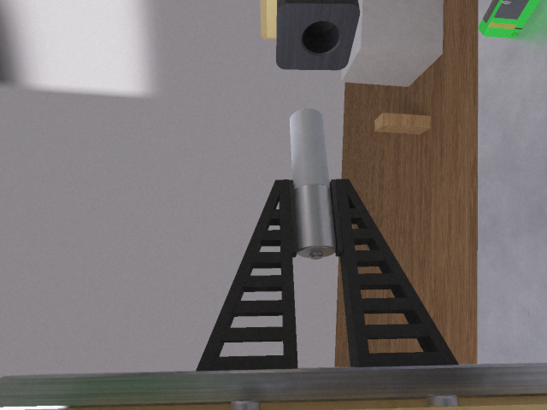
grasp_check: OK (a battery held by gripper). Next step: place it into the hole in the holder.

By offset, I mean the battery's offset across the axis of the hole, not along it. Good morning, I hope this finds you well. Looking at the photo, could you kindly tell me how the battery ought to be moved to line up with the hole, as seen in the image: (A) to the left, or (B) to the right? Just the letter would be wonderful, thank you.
B
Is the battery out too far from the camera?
Yes
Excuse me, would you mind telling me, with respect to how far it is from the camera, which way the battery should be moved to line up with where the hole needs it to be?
Nearer the camera
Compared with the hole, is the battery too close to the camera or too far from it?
Too far
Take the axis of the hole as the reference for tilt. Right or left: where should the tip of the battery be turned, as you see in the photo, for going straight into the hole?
right
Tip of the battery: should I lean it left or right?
Right.
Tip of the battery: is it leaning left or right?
Left.
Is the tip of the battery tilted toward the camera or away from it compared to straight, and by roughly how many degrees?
Toward the camera, 2.1°
